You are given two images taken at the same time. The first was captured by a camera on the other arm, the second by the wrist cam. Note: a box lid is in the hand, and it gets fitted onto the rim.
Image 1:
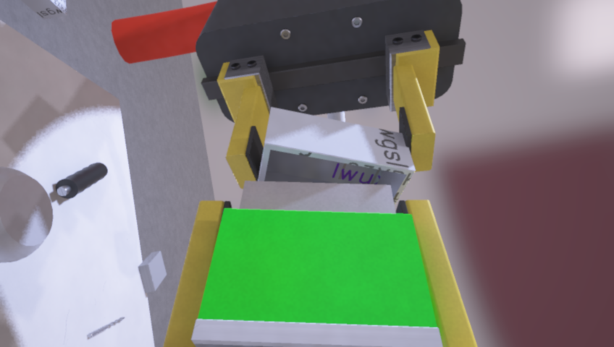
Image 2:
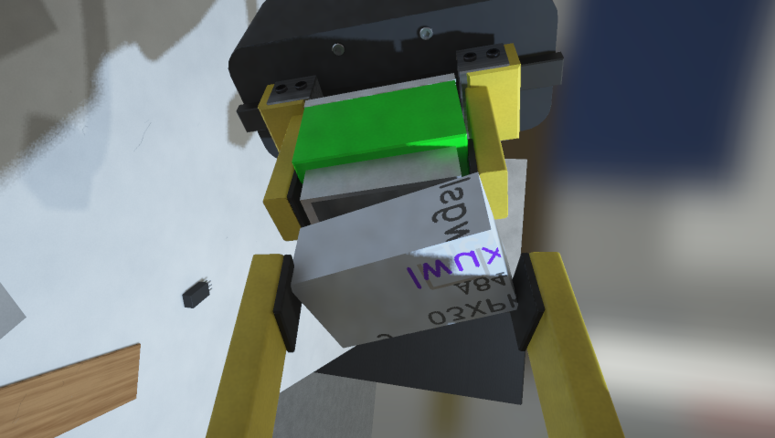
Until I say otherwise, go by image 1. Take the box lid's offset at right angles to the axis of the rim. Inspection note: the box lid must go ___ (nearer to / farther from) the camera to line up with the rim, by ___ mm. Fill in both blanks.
Farther from, 1 mm
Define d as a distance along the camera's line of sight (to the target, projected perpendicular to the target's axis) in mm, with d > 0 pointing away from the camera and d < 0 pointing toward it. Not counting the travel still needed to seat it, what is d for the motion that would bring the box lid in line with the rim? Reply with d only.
1
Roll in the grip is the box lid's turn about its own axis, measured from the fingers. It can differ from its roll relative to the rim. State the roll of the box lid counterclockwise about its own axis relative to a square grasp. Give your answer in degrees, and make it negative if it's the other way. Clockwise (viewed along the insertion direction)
+23
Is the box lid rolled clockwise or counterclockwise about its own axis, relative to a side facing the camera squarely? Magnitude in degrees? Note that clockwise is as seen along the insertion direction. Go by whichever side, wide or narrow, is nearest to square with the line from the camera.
counterclockwise, 16°
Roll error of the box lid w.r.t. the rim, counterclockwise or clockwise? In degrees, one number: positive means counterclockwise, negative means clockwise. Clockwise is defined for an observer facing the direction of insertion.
+12
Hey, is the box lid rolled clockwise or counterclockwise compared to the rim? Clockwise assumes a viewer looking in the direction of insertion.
counterclockwise
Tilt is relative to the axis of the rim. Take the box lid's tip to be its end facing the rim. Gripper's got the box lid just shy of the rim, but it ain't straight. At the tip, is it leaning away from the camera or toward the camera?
Toward
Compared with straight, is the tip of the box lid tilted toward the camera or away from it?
The tip is tilted 3° toward the camera.
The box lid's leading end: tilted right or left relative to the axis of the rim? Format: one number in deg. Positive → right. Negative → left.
0
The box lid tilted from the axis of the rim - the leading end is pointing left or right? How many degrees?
0°
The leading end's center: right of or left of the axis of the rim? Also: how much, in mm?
right, 5 mm
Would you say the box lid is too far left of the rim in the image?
No
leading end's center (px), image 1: [330, 189]
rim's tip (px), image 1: [316, 207]
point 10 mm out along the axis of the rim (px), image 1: [316, 186]
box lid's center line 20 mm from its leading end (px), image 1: [328, 153]
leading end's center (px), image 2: [404, 238]
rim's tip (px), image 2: [387, 219]
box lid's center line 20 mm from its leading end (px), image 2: [405, 294]
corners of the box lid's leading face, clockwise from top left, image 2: [300, 227], [477, 171], [504, 249], [348, 290]
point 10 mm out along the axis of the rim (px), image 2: [387, 244]
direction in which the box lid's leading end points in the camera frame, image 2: [0.02, -0.68, 0.73]
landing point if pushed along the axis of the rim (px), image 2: [403, 219]
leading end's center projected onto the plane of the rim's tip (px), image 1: [330, 206]
